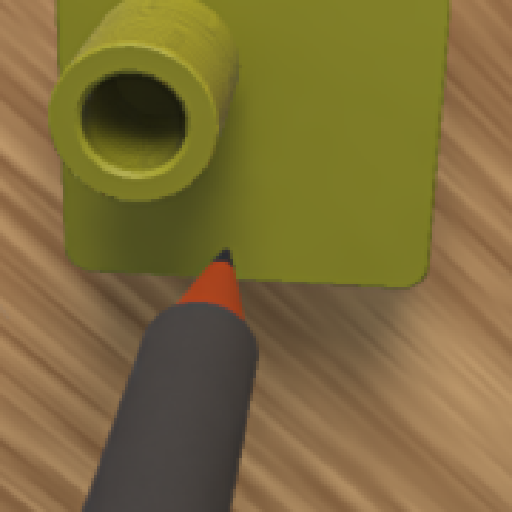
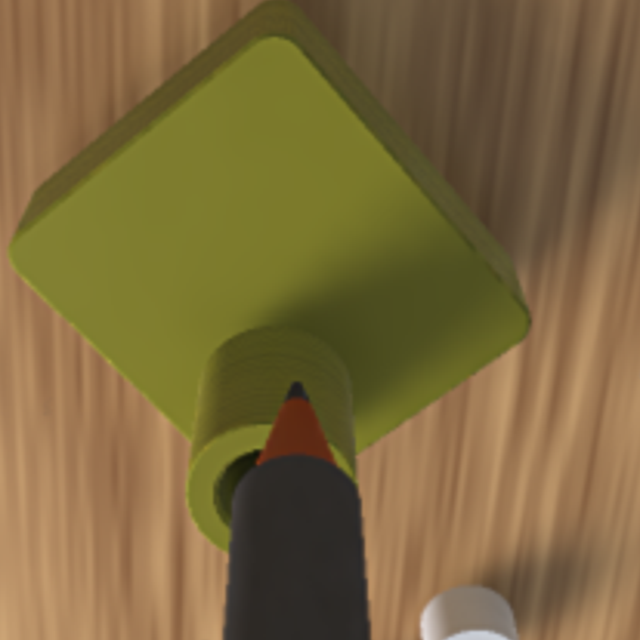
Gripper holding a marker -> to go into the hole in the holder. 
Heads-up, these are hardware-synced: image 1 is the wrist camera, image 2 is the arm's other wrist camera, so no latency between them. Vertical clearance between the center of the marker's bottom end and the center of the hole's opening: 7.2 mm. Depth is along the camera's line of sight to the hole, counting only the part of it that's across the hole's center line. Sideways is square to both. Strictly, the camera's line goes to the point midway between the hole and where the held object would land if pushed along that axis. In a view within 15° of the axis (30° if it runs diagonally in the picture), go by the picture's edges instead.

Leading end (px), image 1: x=226, y=252
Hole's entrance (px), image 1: x=132, y=125
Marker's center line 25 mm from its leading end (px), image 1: x=206, y=328
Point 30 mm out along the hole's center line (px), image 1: x=94, y=198
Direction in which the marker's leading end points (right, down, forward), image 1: [0.01, -0.36, 0.93]
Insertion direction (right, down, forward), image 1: [0.00, -0.36, 0.93]
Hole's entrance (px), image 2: x=272, y=495
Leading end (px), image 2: x=296, y=385
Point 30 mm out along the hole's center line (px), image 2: x=268, y=614
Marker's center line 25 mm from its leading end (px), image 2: x=296, y=478
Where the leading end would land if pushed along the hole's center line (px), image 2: x=296, y=362
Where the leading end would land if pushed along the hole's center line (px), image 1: x=231, y=234

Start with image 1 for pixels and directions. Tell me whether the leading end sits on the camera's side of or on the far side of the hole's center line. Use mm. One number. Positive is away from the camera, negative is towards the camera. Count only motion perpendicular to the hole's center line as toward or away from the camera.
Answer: 13.1

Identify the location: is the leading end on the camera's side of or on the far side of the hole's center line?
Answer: Far side

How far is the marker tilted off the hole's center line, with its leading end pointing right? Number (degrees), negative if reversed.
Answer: 0.1

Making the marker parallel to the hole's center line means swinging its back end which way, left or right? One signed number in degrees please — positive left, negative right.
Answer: -0.1

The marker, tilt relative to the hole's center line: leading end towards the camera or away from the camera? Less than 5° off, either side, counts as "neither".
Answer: neither

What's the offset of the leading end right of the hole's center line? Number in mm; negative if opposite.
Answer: 22.2

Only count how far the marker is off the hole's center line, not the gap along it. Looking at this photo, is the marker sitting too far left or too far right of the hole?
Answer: It's sitting too far right.

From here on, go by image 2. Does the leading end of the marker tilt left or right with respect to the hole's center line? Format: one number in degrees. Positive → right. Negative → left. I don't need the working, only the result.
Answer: 0.0
